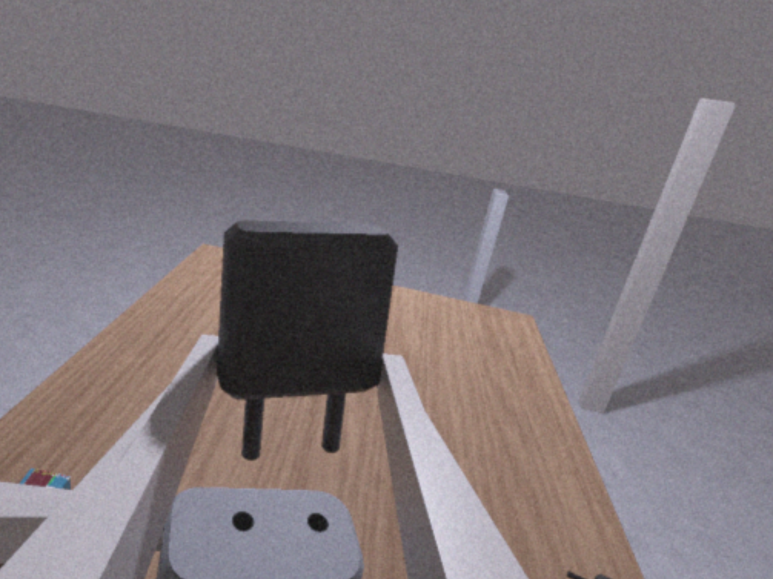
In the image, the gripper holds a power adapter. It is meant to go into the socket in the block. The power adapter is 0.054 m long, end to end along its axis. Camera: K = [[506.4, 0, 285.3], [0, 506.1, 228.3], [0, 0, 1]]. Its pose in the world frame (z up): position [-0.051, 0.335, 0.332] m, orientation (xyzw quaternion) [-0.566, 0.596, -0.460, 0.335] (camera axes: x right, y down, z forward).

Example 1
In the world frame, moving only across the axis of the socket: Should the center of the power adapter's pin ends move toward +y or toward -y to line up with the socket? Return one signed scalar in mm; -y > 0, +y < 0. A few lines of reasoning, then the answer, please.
Move to the right ≈ 1.7 mm, along [-0.33, -0.94, -0.06]
Move further from the camera ≈ 1.1 mm, along [0.94, -0.33, -0.02]
y: 1.7 × -0.94 + 1.1 × -0.33 = -2.0 mm
Answer: 2.0

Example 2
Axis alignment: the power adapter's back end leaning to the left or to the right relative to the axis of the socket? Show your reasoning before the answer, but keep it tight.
Leading end at [291, 452]
50 mm back along its center line: [311, 243]
If it were straight, that would be at [340, 256]
The difference has a component of 32.1 px to the left
At about 4.95 px/mm, that's 32.1 / 4.95 = 6.5 mm
Its back end leans asin(6.5 / 50) = 7° that way, so its leading end points to the right
Answer: Left

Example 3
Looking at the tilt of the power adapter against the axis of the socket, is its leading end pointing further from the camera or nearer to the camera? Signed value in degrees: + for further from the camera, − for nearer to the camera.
-6

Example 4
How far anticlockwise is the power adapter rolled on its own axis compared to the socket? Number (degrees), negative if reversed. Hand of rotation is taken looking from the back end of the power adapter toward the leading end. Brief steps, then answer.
Across its leading end, its midline runs from [241, 456] to [338, 447]
Matched to the socket, that would run from [241, 453] to [339, 450]
So it's rolled about 5° anticlockwise
Answer: 5

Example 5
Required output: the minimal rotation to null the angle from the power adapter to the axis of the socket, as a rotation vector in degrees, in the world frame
[5, -8, -1]

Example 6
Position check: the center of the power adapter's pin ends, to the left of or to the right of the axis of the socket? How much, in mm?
1.7 mm left

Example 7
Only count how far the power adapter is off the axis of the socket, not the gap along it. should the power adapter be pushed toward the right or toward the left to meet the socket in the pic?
toward the right

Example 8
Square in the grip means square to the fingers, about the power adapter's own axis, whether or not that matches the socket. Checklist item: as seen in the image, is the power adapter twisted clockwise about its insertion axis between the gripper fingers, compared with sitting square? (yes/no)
No

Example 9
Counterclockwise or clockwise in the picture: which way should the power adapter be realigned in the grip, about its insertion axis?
clockwise

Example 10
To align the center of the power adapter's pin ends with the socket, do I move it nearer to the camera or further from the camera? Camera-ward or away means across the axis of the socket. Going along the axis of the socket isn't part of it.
Further

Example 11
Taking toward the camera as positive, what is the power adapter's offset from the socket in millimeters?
1.1 mm

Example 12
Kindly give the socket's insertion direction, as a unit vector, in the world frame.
[0.00, 0.07, -1.00]

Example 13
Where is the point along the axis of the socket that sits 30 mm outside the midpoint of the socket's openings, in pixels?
[305, 426]

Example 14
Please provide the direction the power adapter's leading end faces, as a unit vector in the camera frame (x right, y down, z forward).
[-0.08, 0.97, 0.23]

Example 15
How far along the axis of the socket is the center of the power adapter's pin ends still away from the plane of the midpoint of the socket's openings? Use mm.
22.8 mm

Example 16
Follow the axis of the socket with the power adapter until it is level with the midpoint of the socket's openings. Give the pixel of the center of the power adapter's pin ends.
[273, 523]
